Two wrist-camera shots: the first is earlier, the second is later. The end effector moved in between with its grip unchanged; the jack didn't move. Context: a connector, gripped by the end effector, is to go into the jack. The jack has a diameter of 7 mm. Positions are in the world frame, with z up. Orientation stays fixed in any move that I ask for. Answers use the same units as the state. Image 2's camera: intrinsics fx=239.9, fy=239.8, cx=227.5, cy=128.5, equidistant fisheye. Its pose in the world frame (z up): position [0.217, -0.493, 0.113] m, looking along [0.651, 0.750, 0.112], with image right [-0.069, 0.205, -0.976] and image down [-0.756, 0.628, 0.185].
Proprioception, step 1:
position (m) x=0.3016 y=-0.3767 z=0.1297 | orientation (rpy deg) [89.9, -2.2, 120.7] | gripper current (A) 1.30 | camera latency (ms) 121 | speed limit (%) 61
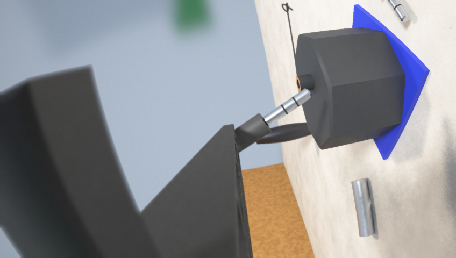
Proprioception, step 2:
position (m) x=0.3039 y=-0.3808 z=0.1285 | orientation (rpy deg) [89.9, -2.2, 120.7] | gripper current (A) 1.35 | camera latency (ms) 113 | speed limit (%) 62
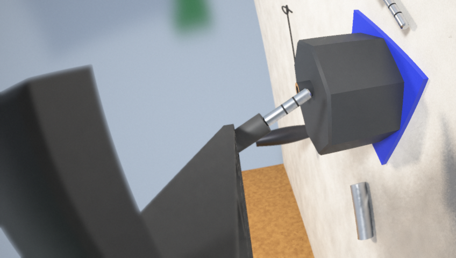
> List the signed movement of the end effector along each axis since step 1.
x=0.0023 y=-0.0041 z=-0.0012

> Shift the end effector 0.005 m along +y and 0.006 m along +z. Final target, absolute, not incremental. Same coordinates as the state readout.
x=0.3039 y=-0.3758 z=0.1345
